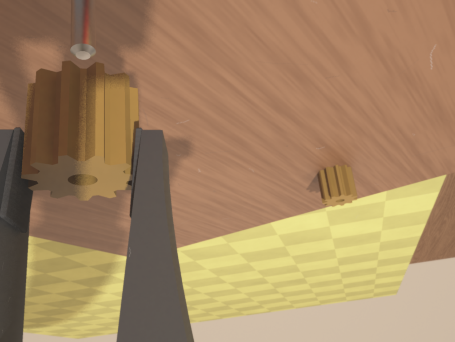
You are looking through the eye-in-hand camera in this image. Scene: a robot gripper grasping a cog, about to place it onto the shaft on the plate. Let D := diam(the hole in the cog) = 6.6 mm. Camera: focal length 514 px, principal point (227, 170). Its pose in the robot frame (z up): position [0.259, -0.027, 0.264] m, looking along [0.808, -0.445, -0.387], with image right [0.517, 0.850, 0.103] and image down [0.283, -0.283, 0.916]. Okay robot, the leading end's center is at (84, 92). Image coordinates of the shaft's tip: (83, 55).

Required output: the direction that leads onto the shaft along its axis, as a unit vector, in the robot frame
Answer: [0.00, 0.00, -1.00]

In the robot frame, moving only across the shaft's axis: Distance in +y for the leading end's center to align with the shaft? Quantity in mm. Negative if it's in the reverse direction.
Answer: 0.4

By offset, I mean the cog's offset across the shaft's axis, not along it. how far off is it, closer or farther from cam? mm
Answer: farther, 1.0 mm

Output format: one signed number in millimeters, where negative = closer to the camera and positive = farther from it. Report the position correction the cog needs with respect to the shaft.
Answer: -1.0

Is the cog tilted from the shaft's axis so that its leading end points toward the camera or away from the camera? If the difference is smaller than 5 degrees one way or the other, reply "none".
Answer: none

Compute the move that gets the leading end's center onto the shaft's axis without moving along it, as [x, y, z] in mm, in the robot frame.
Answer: [-1.0, 0.4, 0.0]

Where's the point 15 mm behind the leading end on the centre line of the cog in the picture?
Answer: (83, 146)

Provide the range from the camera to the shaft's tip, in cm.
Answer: 13.7 cm

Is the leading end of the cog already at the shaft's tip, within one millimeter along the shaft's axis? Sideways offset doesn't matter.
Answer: No

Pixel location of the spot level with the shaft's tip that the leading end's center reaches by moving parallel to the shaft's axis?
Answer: (84, 57)

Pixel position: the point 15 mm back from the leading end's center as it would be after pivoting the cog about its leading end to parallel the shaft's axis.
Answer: (84, 147)
